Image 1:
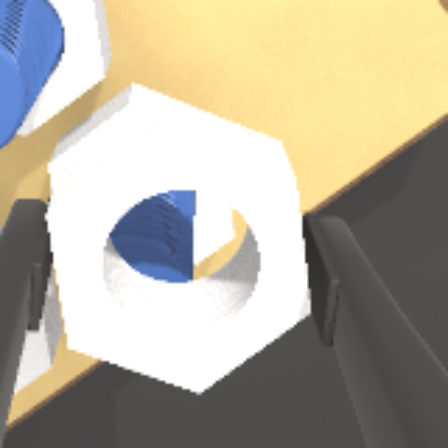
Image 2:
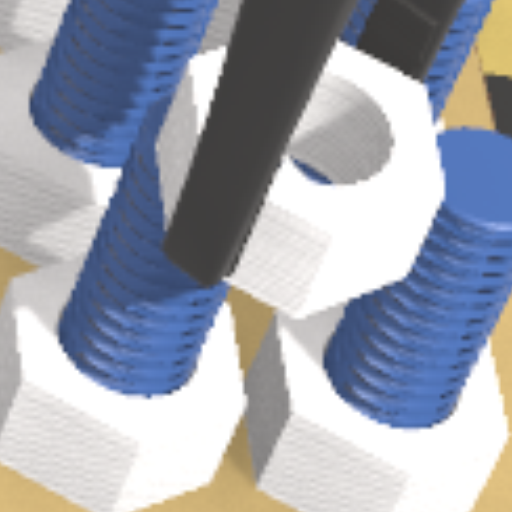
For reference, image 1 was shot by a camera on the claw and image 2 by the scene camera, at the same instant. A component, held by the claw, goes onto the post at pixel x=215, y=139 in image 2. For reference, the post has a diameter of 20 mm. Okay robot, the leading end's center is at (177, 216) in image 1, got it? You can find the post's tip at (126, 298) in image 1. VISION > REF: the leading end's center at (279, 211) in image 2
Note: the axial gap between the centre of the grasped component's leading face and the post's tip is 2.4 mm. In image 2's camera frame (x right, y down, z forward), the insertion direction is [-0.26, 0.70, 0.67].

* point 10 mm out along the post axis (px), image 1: (122, 329)
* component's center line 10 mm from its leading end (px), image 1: (179, 243)
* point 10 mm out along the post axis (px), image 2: (237, 86)
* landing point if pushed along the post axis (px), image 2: (274, 224)
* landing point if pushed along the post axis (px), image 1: (178, 210)
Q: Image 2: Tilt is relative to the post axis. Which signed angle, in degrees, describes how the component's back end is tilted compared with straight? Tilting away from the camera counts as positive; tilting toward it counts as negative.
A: -2.9°
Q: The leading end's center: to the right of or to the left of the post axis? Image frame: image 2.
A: right
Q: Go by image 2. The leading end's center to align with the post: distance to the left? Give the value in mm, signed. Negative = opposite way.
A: 11.6
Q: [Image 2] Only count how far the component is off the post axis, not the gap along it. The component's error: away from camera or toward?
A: Toward the camera.
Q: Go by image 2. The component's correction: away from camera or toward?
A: Away from the camera.
